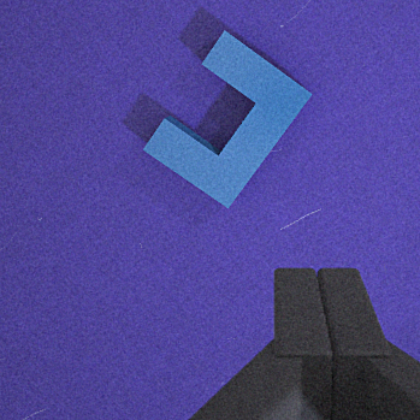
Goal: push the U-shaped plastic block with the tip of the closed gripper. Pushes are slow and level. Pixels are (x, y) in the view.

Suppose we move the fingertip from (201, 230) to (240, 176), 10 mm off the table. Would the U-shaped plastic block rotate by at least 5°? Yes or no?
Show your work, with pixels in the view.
In the view, it goes mostly up.
The center of mass is at (233, 125).
The push's line passes right of the center of mass.
Pushing up, right of the center of mass, turns it counterclockwise.
Answer: Yes
